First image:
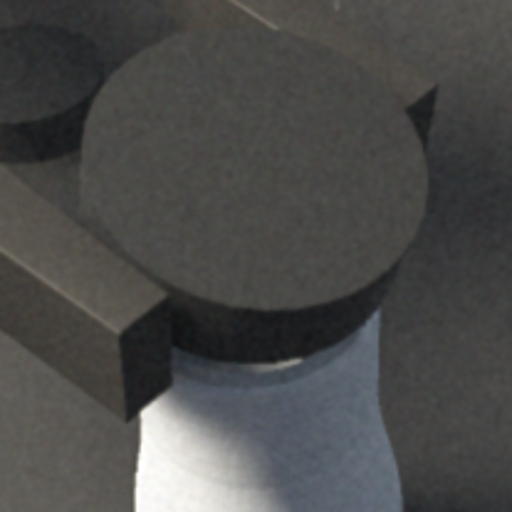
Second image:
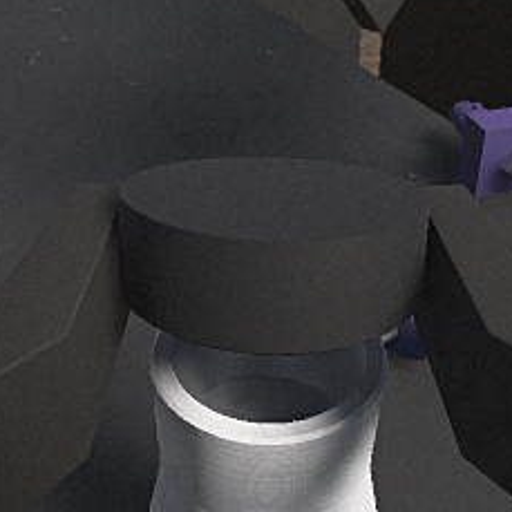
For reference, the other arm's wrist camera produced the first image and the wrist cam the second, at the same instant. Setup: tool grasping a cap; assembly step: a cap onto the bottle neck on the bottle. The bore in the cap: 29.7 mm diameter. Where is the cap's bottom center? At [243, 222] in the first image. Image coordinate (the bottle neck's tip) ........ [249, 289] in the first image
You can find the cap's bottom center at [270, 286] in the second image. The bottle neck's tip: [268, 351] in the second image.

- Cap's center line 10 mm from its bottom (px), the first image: [256, 167]
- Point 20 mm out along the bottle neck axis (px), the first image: [237, 156]
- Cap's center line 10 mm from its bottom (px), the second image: [274, 204]
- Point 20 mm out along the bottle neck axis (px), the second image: [272, 220]
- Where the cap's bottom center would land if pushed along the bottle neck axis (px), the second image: [268, 350]
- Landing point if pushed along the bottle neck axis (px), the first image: [250, 290]
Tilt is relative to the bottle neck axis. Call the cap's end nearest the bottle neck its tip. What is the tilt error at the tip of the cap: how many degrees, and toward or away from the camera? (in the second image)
16.3° toward the camera
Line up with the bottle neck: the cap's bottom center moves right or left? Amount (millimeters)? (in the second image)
0.0 mm
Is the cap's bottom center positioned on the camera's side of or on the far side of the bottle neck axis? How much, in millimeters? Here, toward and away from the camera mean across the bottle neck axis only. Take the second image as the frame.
0.1 mm to the far side
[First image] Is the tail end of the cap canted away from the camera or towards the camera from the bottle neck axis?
Towards
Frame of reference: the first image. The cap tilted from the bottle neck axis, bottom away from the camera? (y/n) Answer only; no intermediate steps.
Yes
